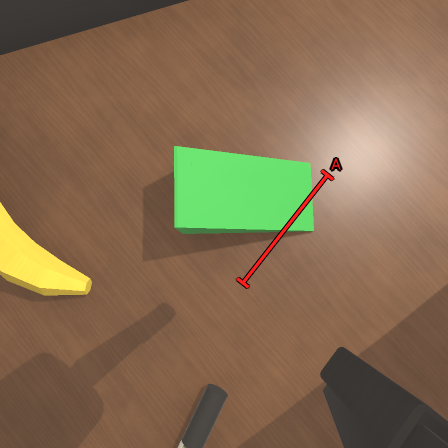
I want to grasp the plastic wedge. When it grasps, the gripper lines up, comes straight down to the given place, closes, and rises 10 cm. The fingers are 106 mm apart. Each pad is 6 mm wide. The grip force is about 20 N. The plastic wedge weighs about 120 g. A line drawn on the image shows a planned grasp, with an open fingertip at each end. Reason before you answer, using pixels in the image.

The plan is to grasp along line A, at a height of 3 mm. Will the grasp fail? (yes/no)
Open fingertips: (242, 282) and (327, 175)
Way in: clear.
The fingers overlap it by 12 mm from their tips.
They meet a corner or a slope.
That's too steep for friction to hold.
Answer: yes
